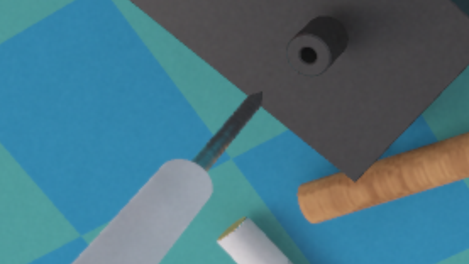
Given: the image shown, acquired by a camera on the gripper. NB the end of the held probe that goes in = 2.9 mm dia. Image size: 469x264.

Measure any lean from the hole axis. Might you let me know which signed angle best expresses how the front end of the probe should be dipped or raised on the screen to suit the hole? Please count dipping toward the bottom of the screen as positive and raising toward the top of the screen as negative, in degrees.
+4°

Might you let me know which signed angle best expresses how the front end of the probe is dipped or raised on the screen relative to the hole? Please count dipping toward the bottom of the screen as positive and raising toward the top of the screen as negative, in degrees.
-4°

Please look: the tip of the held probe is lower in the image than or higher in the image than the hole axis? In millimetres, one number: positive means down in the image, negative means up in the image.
0

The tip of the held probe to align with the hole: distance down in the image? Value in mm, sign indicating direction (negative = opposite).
0

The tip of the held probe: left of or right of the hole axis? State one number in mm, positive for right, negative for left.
-2

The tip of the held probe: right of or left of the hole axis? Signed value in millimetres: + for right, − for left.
-2

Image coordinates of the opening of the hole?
(308, 55)

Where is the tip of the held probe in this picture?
(261, 92)

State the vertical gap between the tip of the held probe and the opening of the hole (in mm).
22 mm

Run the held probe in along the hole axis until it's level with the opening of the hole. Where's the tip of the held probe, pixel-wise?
(299, 55)
